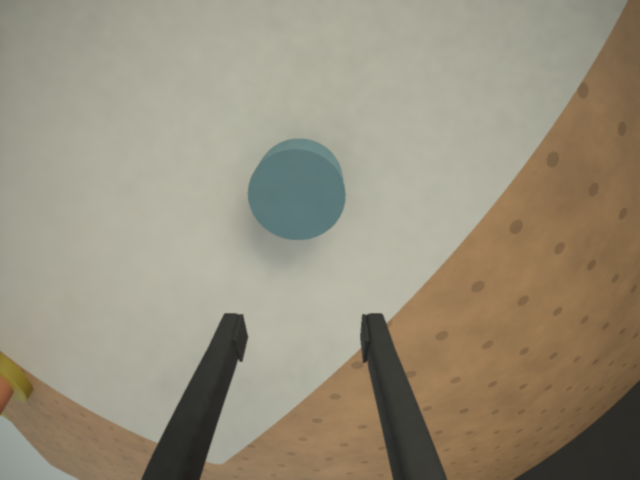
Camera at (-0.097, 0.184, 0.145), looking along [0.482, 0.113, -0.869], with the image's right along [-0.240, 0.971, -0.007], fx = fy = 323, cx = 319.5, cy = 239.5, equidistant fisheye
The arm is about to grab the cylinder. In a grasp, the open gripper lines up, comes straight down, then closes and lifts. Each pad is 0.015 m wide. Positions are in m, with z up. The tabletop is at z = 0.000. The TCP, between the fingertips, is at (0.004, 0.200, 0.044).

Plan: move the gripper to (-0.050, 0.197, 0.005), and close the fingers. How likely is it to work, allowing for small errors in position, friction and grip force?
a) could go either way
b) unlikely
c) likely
b

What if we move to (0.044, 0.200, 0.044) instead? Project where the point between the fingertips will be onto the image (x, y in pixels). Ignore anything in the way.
(285, 377)

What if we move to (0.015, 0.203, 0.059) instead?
(302, 370)
